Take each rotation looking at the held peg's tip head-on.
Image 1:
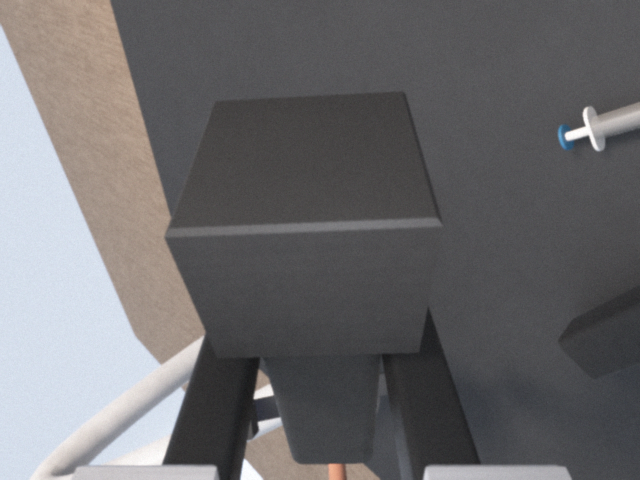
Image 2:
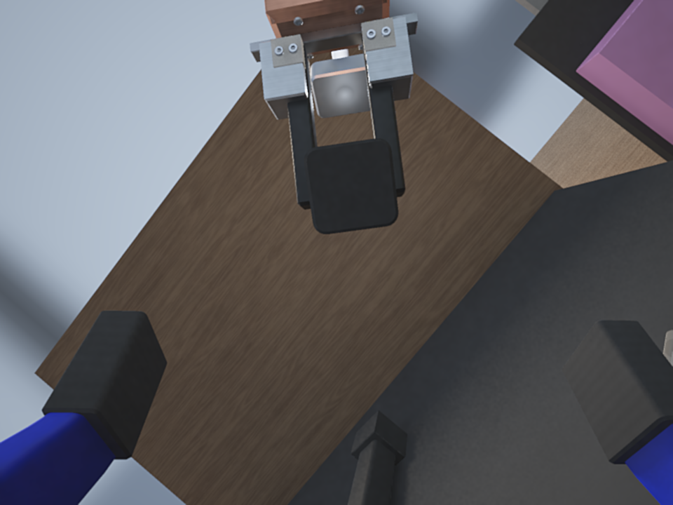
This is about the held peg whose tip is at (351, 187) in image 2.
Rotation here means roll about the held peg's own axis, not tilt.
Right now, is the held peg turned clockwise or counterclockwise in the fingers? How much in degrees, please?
0°
